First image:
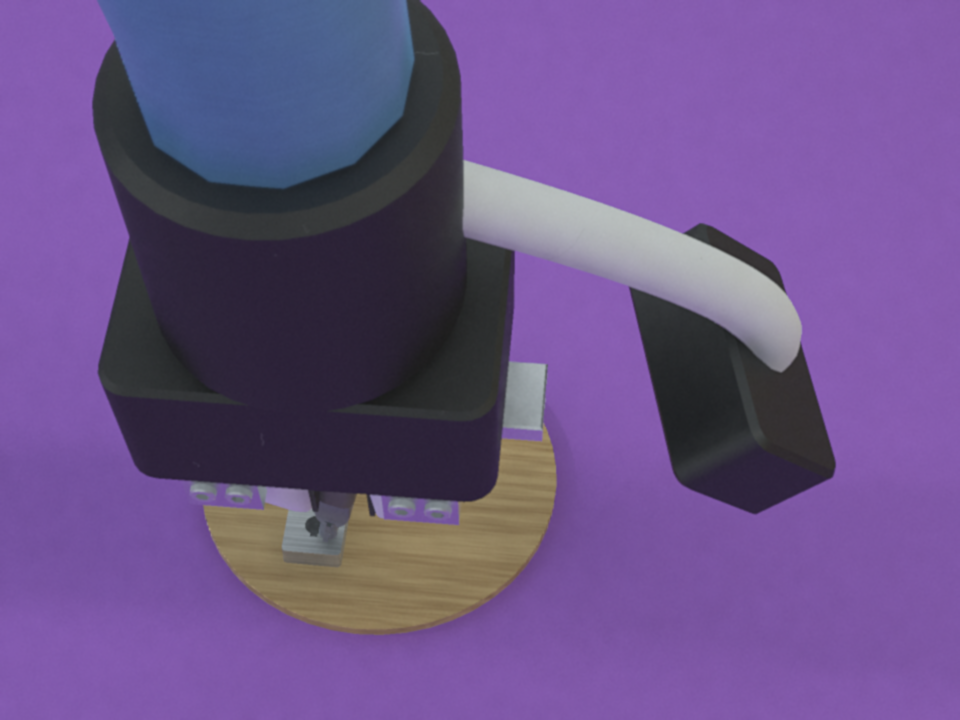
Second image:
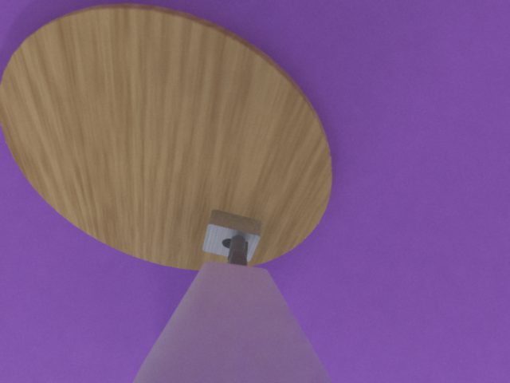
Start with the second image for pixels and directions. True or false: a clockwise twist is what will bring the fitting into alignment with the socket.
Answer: False
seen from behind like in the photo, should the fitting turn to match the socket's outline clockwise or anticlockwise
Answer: anticlockwise
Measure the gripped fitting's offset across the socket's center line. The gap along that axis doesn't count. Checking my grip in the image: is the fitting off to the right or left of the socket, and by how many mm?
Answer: Right, 2.4 mm
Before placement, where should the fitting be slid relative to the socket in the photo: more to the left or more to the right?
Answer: It should be slid more to the left.
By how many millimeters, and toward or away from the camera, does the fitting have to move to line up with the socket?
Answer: 3.4 mm away from the camera.
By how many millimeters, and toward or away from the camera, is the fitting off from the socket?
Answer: 3.4 mm toward the camera.
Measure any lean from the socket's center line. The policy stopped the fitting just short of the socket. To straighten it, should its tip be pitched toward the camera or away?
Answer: Its tip should be pitched toward the camera.
